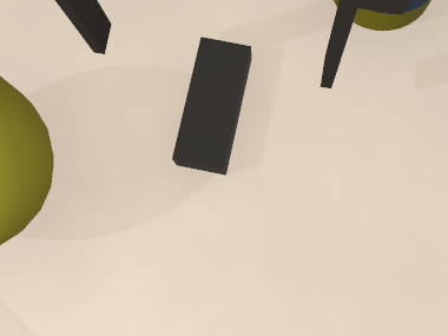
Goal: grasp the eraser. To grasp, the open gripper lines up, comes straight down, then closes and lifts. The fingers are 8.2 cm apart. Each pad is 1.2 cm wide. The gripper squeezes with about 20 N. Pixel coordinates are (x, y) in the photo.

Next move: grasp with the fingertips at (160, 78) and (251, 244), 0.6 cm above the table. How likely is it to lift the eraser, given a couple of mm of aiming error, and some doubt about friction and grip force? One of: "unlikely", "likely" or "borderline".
unlikely
